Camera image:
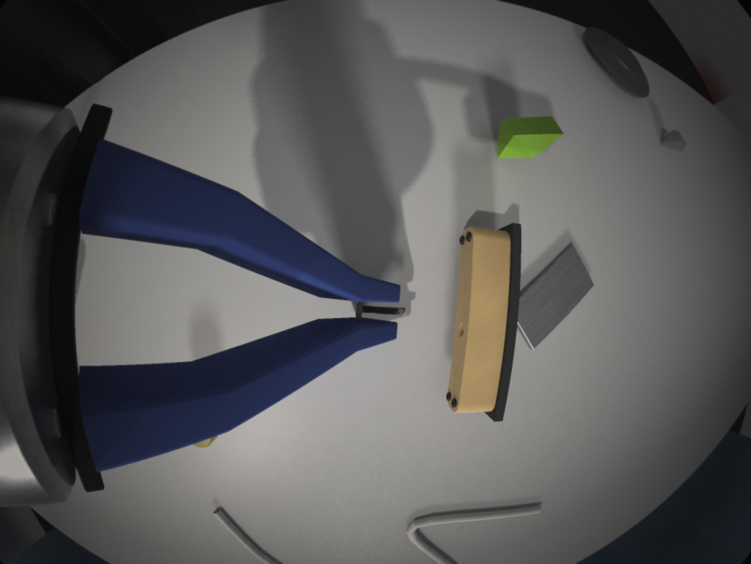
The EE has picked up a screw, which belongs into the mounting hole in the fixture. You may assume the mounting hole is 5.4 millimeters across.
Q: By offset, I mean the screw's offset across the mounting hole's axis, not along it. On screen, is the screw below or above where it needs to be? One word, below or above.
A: above
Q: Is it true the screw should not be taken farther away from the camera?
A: Yes
